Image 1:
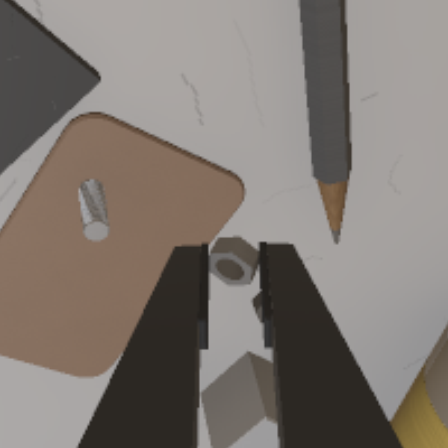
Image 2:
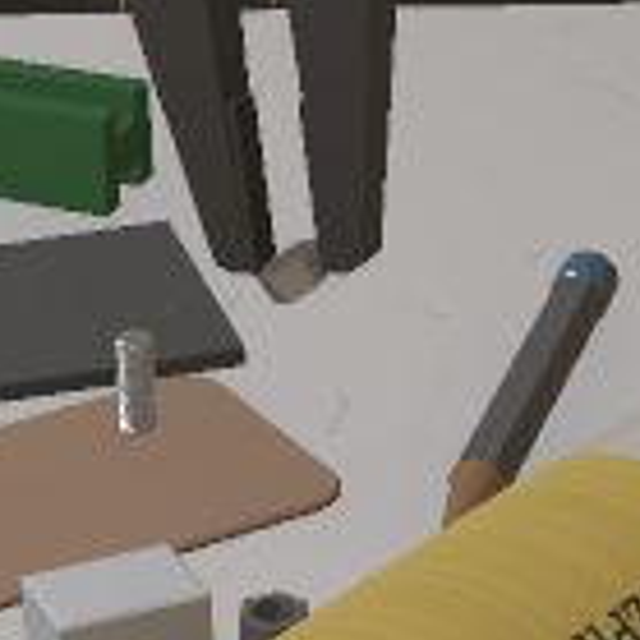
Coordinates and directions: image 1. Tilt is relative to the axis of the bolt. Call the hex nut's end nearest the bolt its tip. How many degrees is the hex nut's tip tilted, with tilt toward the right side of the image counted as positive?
32.3°
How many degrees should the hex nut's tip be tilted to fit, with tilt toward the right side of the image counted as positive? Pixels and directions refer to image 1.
-32.3°
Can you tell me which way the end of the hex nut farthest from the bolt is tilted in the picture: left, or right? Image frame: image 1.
Left
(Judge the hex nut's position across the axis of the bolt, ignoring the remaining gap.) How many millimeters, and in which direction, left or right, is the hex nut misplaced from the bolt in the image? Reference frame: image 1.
29.2 mm, right
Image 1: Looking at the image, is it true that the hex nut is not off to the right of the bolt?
No
